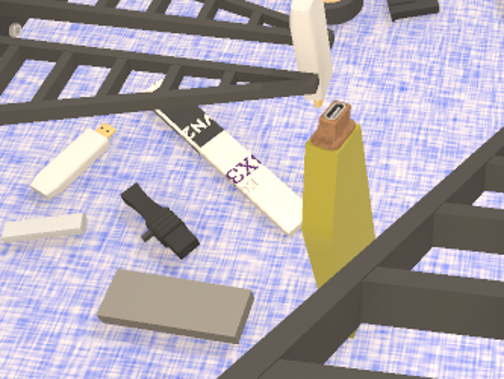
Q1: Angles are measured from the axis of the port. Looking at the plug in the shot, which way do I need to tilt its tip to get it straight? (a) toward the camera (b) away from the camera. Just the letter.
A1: a

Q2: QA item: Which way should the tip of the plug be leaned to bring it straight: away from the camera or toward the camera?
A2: The tip should be leaned 13° toward the camera.

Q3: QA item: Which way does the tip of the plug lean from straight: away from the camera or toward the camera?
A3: The tip leans 13° away from the camera.

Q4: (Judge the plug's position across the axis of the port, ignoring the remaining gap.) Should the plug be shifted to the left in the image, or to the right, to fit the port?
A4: It should be shifted to the right.

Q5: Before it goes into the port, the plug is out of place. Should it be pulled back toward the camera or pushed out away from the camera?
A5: Pulled back

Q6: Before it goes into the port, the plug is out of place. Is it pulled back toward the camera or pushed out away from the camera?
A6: Pushed out

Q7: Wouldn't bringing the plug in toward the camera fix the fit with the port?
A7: Yes

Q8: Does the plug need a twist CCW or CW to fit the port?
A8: It needs a 12° twist CW.

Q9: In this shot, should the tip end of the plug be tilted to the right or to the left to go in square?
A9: It should be tilted to the left.

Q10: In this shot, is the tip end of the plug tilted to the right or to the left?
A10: It's tilted to the right.
